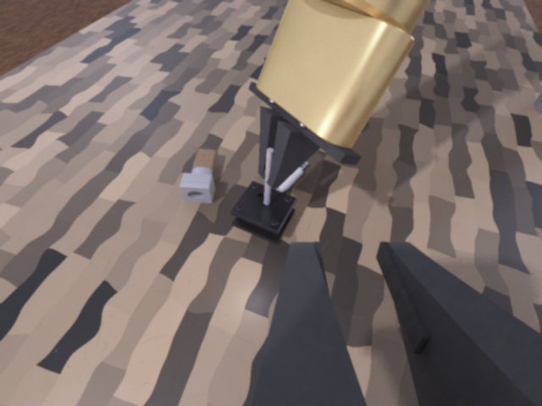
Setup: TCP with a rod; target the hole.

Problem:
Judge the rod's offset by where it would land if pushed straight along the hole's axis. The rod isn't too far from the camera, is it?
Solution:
No, it isn't.

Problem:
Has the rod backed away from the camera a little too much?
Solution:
No

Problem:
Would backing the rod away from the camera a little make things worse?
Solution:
No

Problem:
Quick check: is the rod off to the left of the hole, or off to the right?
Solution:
It's off to the right.

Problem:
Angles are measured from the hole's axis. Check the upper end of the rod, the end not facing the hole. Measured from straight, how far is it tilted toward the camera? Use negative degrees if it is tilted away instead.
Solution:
-5°
